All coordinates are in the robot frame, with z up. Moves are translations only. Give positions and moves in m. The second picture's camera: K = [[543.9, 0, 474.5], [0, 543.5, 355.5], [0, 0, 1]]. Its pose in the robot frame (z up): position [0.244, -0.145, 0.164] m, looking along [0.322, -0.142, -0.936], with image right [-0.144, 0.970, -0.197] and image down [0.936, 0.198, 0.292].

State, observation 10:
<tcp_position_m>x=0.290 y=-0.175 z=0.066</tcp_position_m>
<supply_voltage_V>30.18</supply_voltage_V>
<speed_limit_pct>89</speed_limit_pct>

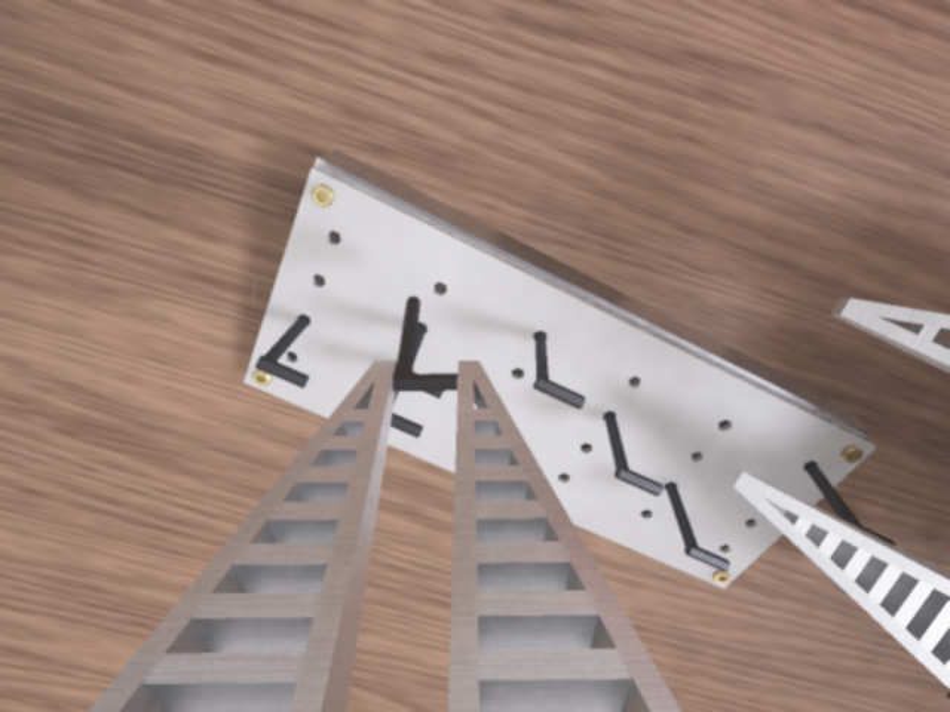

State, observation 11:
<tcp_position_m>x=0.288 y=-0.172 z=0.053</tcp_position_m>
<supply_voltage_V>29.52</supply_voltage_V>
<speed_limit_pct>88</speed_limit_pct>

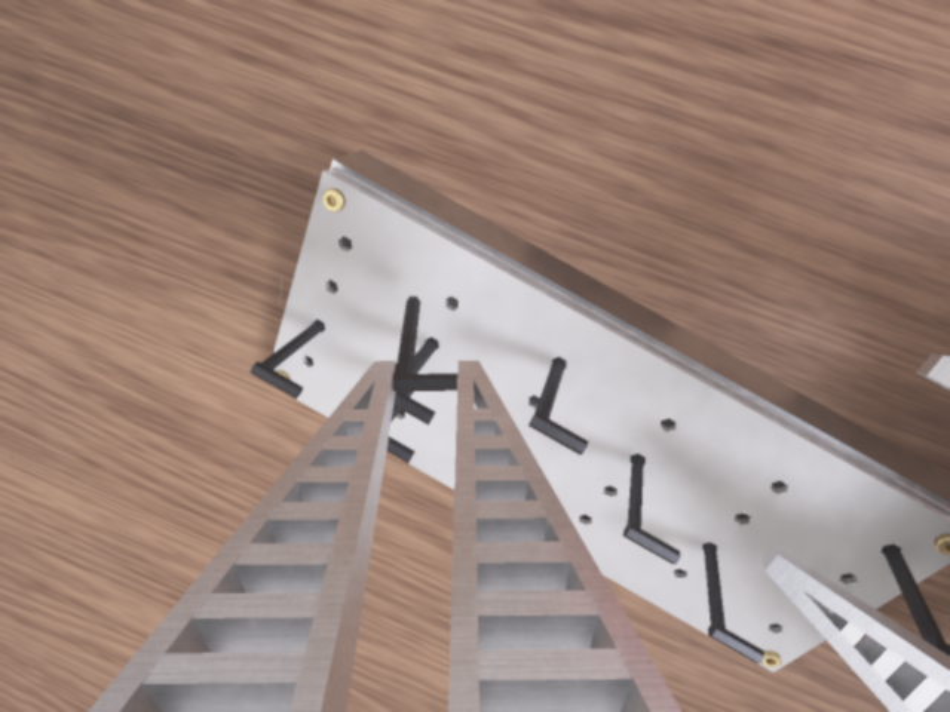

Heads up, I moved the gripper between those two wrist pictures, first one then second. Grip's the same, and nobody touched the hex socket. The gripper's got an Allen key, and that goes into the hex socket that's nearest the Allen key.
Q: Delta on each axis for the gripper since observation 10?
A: x=-0.002 y=0.003 z=-0.013
